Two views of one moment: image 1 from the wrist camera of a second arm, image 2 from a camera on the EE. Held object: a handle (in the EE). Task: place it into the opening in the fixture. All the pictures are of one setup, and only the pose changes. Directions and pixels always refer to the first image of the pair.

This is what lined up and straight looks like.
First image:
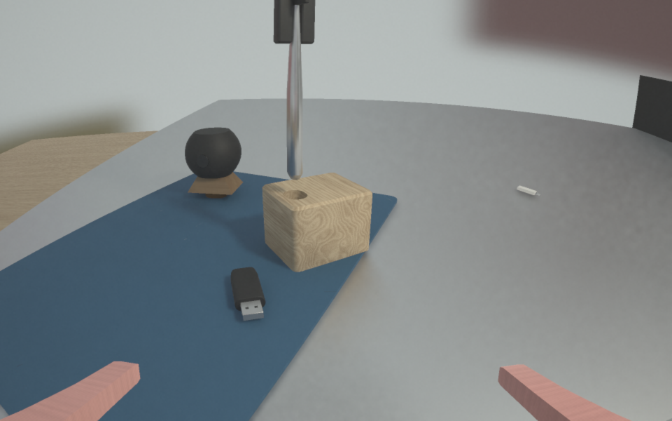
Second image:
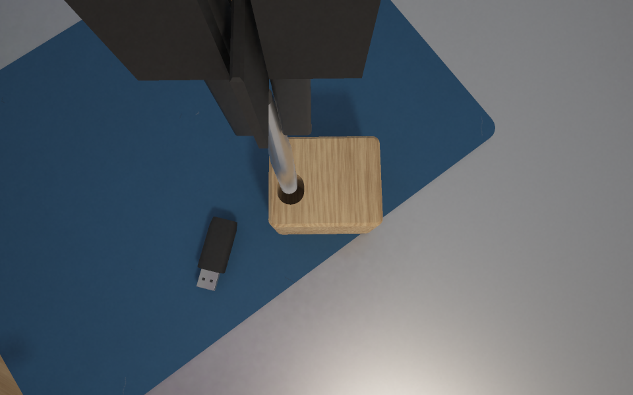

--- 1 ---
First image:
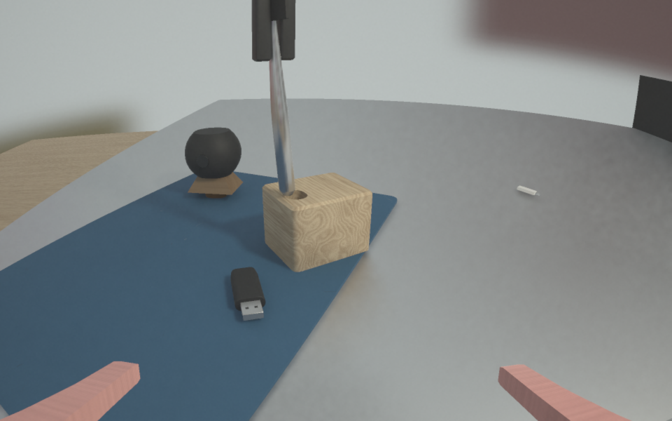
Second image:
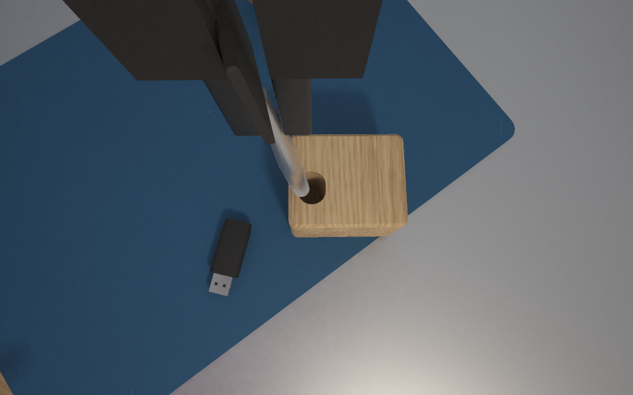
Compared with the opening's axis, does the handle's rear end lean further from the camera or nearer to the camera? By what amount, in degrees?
3° nearer
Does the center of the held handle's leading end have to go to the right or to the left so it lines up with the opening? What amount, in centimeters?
0.5 cm right
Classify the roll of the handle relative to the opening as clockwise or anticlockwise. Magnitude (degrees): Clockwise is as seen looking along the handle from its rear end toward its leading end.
13° anticlockwise
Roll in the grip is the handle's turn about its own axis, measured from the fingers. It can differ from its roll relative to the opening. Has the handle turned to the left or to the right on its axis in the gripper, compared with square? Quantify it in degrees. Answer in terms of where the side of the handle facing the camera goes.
13° right
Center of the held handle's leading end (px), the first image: (287, 194)
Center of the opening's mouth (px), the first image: (295, 194)
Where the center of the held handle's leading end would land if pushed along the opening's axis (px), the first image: (287, 196)
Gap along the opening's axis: 0.2 cm

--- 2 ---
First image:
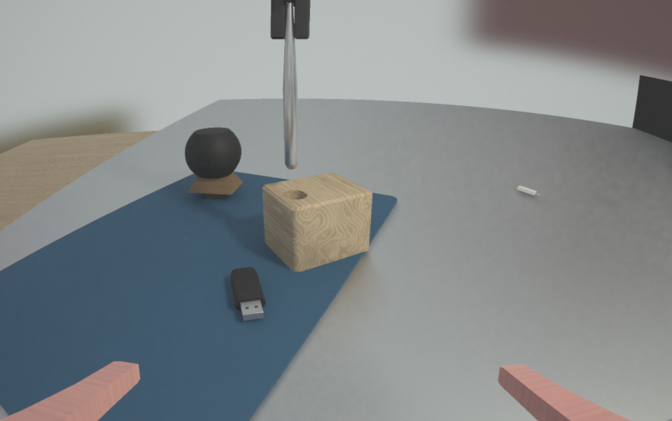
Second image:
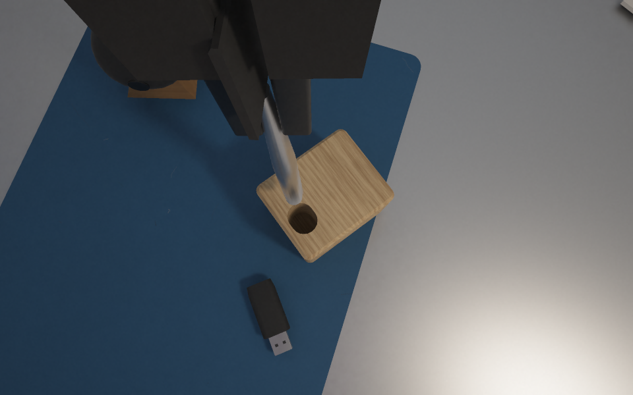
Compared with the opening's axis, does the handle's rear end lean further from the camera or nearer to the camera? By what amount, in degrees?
4° further
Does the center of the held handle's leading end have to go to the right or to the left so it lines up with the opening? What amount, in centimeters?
0.2 cm right
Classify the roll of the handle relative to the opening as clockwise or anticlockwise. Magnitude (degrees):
42° clockwise
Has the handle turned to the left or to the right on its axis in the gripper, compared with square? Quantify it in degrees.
7° left
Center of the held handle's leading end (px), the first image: (292, 168)
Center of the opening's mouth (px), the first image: (295, 194)
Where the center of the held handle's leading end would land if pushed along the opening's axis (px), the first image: (292, 189)
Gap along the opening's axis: 1.6 cm

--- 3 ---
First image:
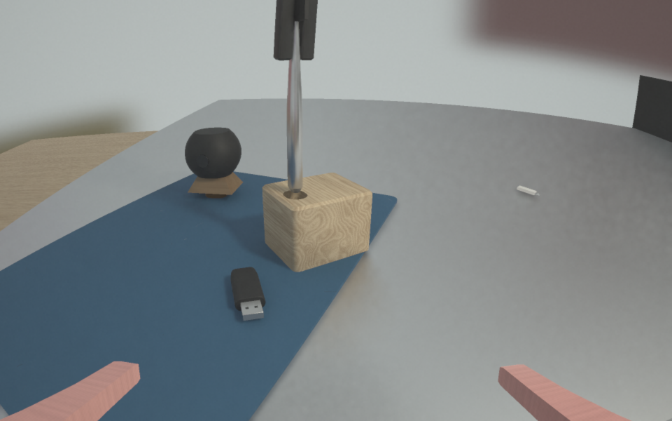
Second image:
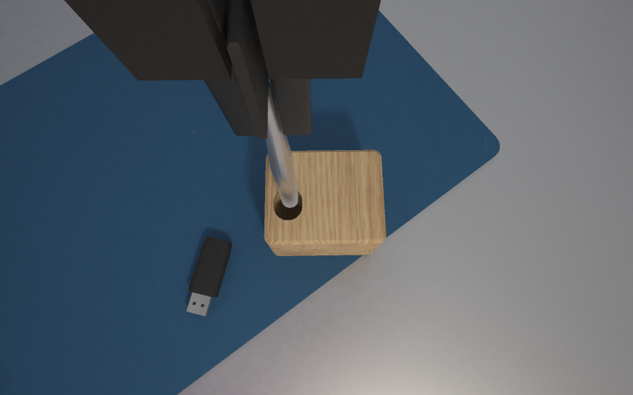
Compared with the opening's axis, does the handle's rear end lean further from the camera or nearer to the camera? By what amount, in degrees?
0°
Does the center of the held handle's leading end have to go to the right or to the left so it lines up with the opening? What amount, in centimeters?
0.0 cm
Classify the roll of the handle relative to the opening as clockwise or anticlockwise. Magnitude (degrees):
0°
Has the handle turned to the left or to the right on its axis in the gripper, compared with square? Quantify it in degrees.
0°
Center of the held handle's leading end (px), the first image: (295, 191)
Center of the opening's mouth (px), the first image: (295, 194)
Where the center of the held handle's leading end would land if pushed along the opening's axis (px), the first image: (295, 193)
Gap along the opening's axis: 0.1 cm
